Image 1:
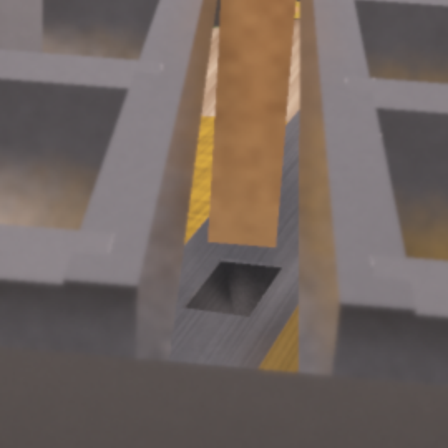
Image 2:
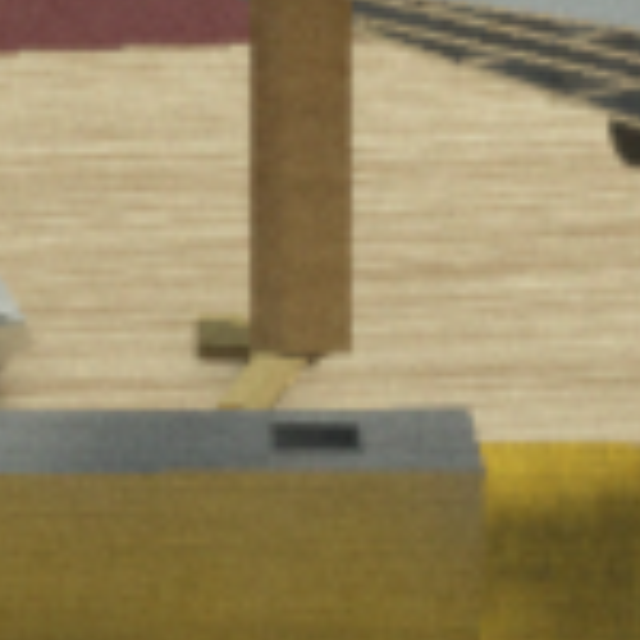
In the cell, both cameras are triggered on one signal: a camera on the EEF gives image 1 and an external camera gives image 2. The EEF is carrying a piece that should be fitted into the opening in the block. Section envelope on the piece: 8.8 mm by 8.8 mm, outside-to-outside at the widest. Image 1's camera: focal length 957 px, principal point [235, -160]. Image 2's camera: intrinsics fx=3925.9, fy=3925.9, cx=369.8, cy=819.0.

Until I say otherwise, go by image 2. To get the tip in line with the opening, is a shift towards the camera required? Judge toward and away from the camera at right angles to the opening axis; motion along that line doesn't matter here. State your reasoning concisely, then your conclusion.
Image 2: tip at [300, 355], opening at [316, 436]
Image 1: tip at [243, 220], opening at [233, 285]
Let g be the gap along the axis, d the offset away from image 2's camera, and s the offset to the right in image 2
s ≈ -1.8 mm
In image 2 it looks 9.5 mm out along the axis: 0.95 g + 0.31 d = 9.5
In image 1 it looks 3.5 mm across the axis (right is positive): 0.76 d - 0.65 s = 3.5
Solving: g = 9.0 mm, d = 3.1 mm
Final answer: yes
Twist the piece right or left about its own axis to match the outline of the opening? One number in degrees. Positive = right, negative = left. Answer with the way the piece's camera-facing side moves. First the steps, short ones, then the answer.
Across its tip, its midline runs from [267, 354] to [334, 356]
Matched to the opening, that would run from [263, 355] to [338, 355]
So it's rolled about 25° right
Final answer: -25
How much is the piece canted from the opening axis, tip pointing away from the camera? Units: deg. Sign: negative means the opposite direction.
-20
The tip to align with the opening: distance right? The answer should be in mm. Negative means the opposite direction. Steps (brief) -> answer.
Tip at [300, 355], opening at [316, 436]
Gap along the axis ≈ 9.0 mm
Pushed straight in, it lands at [300, 428]
Its miss has a component of 15.4 px left
Scale that way ≈ 8.46 px/mm
Offset = 15.4 / 8.46 = 1.8 mm
Final answer: 1.8
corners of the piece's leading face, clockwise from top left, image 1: [213, 195], [276, 201], [275, 247], [207, 241]
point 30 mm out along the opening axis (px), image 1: [177, 82]
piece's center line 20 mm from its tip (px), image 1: [252, 92]
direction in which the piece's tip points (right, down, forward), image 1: [-0.05, 0.94, 0.33]
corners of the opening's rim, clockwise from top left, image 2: [272, 423], [356, 423], [360, 449], [274, 450]
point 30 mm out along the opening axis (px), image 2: [317, 186]
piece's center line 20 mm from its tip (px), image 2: [300, 183]
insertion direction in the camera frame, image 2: [-0.01, 0.92, 0.40]
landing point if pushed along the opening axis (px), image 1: [259, 280]
